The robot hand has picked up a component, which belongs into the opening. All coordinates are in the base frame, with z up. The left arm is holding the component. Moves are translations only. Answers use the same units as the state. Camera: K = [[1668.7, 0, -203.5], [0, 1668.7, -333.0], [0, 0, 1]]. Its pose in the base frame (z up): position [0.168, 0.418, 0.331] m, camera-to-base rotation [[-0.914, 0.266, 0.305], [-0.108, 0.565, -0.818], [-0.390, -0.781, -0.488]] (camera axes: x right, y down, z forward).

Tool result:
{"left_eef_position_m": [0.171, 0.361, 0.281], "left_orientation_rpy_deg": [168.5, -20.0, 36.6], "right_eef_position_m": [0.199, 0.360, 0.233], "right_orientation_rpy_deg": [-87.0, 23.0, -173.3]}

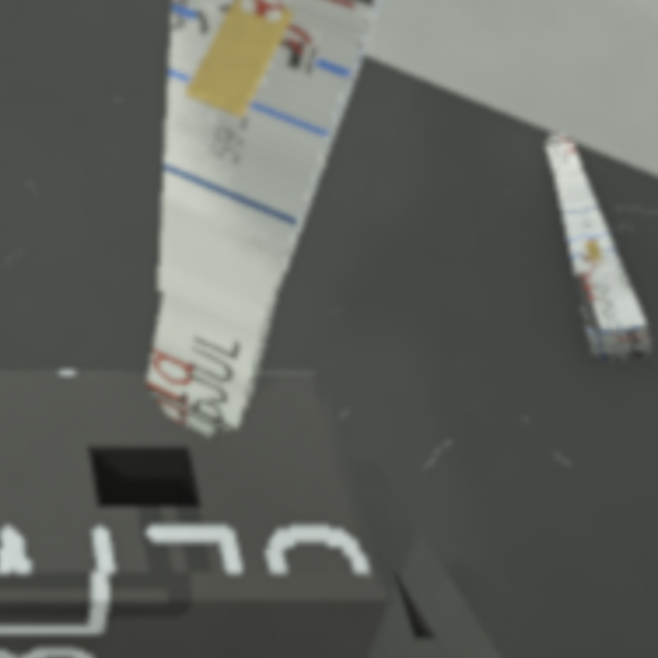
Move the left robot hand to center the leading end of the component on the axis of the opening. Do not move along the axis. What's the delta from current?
[0.002, 0.002, 0.001]
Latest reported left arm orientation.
[168.5, -20.0, 36.6]
